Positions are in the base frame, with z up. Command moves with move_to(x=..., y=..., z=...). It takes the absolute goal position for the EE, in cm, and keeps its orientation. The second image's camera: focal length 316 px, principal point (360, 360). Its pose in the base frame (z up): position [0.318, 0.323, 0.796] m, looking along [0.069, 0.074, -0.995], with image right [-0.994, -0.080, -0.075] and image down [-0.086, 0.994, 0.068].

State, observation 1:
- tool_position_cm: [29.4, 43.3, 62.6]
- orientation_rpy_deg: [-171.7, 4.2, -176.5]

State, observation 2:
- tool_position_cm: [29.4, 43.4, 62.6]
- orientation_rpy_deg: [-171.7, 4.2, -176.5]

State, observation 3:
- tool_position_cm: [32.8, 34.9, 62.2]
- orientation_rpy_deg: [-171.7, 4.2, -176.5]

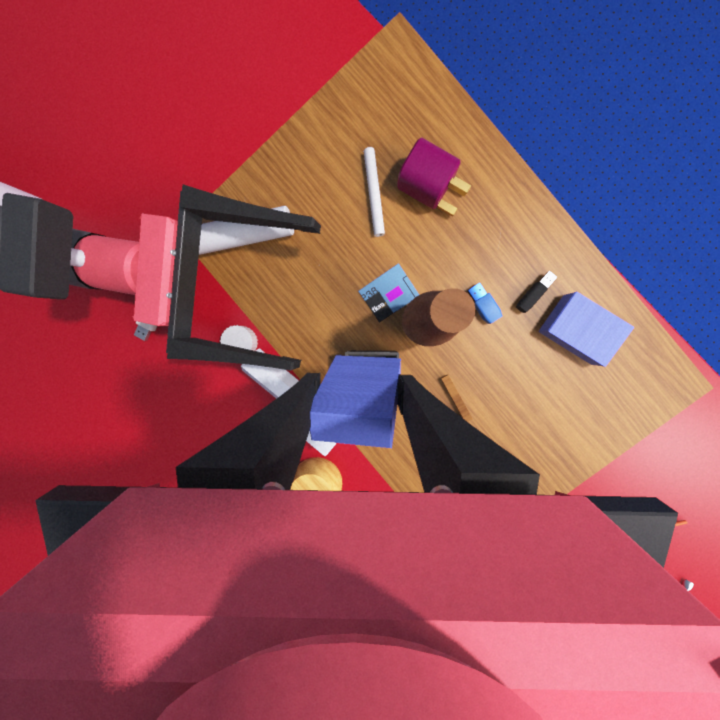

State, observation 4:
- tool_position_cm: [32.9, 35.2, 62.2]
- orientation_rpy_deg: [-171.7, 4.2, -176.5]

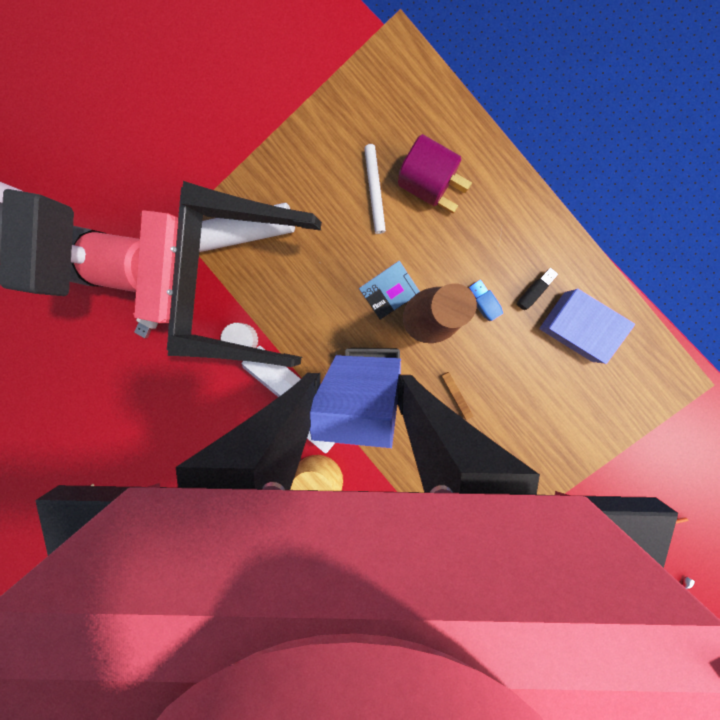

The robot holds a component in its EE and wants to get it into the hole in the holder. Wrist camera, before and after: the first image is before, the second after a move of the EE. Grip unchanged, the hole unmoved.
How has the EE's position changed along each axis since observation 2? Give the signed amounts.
[3.5, -8.2, -0.4]

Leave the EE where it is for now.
move_to(x=32.9, y=35.2, z=62.2)

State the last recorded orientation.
[-171.7, 4.2, -176.5]
